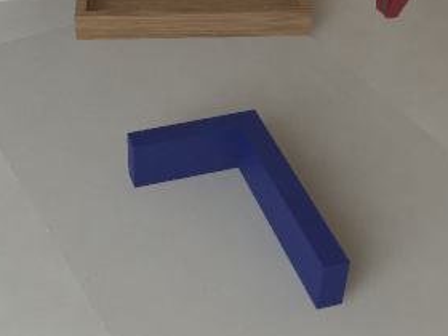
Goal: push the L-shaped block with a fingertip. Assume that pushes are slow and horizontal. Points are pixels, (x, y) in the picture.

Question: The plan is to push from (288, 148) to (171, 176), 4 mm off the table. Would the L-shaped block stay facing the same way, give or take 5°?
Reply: No.
